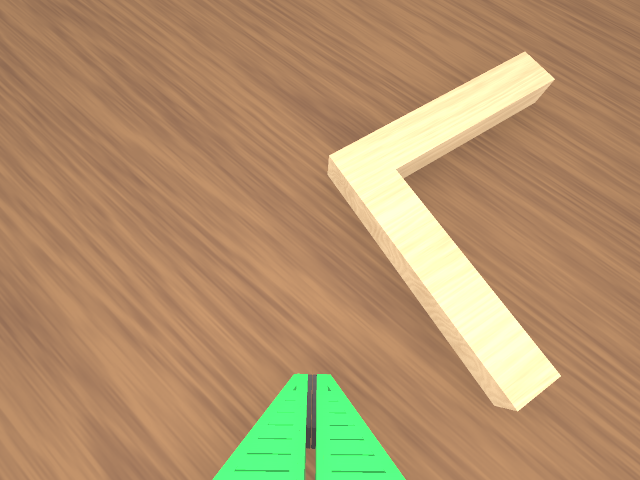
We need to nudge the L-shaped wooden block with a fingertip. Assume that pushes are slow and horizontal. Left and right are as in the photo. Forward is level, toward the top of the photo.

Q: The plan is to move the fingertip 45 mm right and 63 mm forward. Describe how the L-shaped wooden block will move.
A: It slides along with almost no turn.
